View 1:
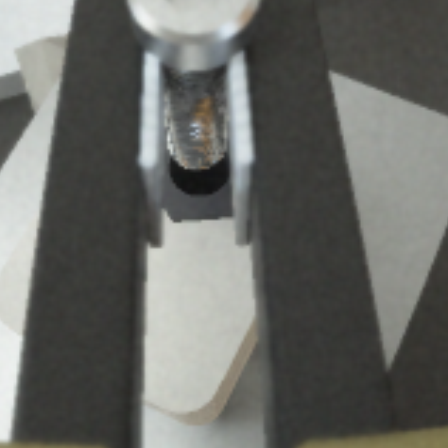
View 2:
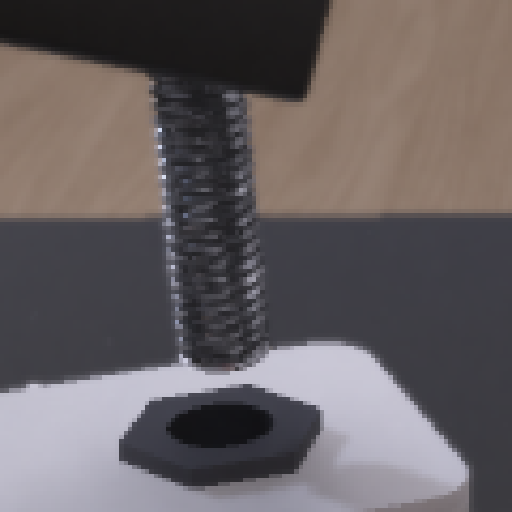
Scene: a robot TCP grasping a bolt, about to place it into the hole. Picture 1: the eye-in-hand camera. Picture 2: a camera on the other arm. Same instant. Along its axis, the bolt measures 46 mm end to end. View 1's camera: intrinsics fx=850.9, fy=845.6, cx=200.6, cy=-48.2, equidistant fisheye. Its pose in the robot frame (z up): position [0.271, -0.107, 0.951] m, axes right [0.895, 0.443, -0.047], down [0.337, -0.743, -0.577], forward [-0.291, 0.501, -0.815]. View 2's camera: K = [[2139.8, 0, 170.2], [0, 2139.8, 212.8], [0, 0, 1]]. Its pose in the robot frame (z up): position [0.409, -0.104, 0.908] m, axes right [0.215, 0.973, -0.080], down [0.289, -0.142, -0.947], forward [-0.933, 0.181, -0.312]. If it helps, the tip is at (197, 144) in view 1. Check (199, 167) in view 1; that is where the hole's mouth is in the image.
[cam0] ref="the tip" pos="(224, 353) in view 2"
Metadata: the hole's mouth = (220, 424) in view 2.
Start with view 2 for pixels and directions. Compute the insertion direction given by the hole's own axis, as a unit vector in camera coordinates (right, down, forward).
[0.08, 0.95, 0.31]

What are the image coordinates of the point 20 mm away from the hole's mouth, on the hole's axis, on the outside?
(202, 199)

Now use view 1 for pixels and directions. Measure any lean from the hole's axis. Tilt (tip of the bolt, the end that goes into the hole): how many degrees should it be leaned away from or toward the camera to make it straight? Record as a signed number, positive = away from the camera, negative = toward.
-4°

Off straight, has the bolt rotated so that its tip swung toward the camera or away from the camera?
Away from the camera

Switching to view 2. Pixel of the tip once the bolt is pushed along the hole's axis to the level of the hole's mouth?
(229, 420)

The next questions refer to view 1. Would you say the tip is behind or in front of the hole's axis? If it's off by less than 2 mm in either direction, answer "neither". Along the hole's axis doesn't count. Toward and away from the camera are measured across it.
neither

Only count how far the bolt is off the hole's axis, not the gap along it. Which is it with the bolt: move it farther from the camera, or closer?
Move it closer to the camera, 1.1 mm.

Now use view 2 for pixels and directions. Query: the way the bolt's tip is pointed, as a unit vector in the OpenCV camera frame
[0.10, 0.92, 0.38]

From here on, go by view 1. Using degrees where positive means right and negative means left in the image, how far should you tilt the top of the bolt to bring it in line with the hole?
-2°

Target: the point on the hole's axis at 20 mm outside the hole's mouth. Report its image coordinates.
(192, 111)

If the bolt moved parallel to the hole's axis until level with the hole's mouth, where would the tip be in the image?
(199, 160)
